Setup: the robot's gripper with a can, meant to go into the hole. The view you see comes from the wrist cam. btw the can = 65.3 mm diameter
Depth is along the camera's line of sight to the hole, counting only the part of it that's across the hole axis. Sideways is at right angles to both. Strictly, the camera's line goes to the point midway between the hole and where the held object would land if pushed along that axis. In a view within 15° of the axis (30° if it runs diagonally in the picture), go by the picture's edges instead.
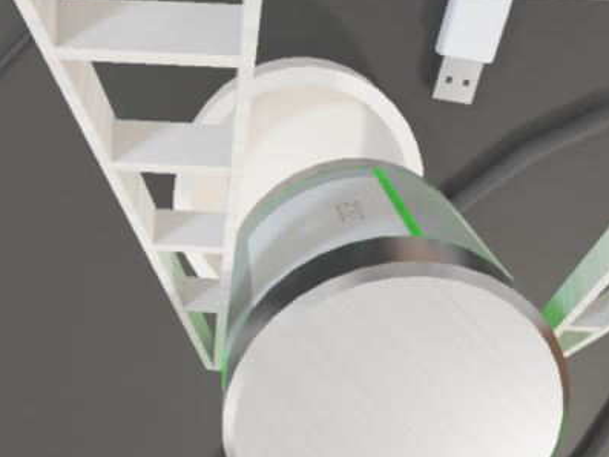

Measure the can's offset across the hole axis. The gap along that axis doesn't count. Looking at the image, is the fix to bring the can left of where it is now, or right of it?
The fix is to bring it left.

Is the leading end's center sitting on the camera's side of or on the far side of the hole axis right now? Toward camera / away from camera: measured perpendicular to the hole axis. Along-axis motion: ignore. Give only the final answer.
Far side

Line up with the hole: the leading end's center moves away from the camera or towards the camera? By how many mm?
12 mm towards

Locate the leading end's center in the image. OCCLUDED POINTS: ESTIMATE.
x=343, y=282

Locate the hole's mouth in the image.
x=297, y=203

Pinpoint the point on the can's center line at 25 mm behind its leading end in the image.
x=355, y=317

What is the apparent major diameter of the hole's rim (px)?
228

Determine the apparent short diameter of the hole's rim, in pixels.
213

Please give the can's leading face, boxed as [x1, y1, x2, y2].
[231, 164, 459, 383]

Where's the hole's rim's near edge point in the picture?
x=263, y=92

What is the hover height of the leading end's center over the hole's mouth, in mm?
45

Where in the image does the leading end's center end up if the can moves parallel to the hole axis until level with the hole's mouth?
x=327, y=232

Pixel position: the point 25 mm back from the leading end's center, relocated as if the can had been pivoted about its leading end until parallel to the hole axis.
x=355, y=317

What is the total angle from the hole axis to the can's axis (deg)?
0.0
